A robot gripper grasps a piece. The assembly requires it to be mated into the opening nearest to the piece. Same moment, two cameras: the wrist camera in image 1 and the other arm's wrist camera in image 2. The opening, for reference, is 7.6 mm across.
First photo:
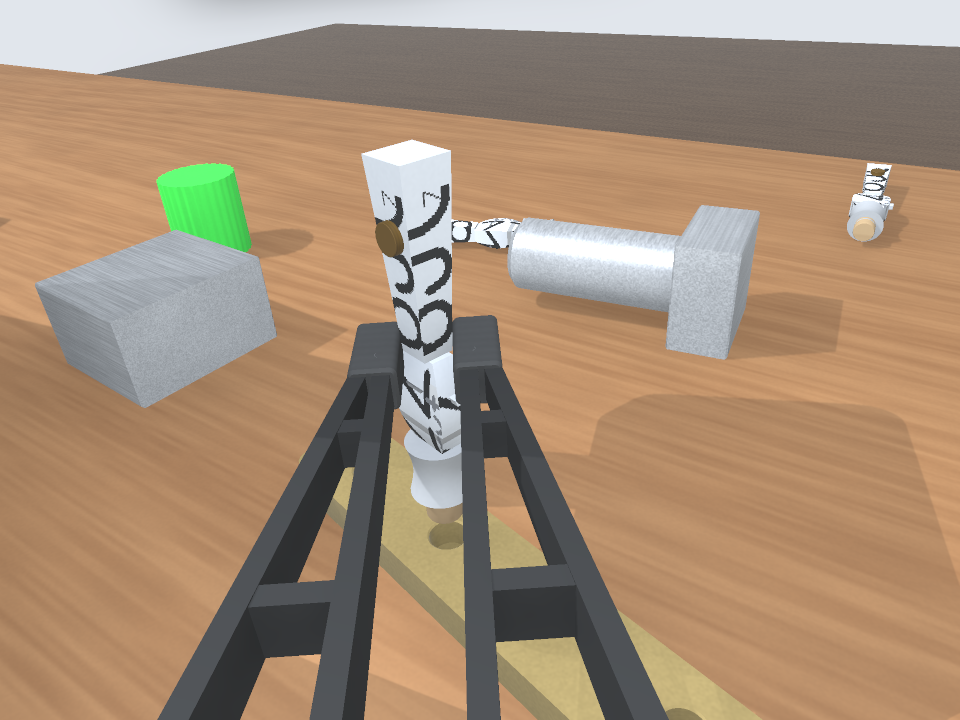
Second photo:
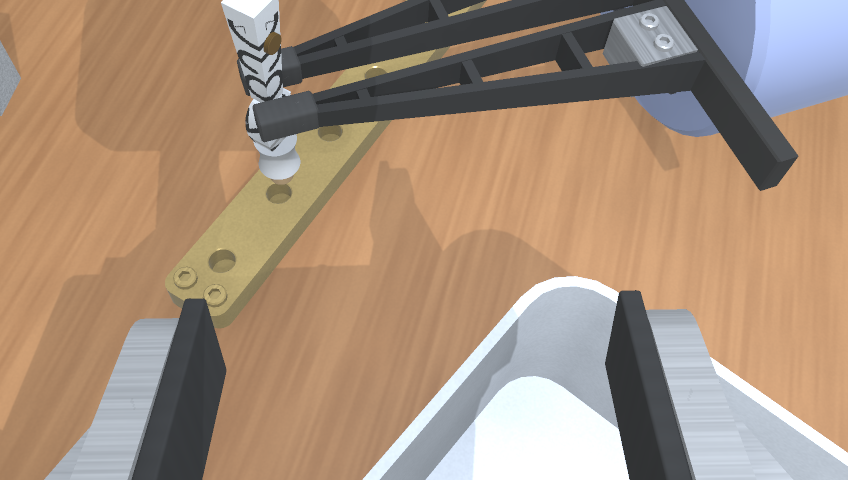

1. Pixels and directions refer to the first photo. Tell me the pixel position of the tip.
(445, 511)
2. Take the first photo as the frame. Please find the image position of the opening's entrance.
(448, 534)
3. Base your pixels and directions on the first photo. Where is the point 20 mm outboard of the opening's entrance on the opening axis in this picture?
(439, 455)
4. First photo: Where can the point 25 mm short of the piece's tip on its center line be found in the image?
(433, 403)
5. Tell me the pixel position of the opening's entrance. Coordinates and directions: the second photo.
(278, 192)
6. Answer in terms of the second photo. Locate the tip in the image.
(281, 175)
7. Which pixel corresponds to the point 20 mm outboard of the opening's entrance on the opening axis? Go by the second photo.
(271, 152)
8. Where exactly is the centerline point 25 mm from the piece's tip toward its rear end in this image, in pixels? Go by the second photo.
(272, 121)
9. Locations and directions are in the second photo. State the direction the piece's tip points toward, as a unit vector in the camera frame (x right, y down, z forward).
[-0.05, 0.51, 0.86]
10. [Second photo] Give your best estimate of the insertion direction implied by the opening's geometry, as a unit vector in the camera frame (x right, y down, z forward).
[-0.05, 0.51, 0.86]
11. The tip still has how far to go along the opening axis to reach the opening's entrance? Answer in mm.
7.9 mm
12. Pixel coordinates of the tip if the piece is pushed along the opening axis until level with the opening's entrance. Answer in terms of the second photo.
(284, 190)
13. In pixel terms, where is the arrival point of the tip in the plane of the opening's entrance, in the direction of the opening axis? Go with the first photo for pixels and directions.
(448, 540)
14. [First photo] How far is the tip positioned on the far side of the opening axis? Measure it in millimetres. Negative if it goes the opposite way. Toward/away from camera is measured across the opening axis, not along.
-1.8
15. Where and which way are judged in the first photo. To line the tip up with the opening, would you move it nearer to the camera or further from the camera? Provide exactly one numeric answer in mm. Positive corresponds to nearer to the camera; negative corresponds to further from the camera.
-1.8
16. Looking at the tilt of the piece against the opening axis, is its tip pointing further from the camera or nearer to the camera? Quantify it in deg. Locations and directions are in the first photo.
0 degrees
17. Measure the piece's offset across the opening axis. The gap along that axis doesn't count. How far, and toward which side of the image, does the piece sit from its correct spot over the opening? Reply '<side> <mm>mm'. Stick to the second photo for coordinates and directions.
right 1.8mm
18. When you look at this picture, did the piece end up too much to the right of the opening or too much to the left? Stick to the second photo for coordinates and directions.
right
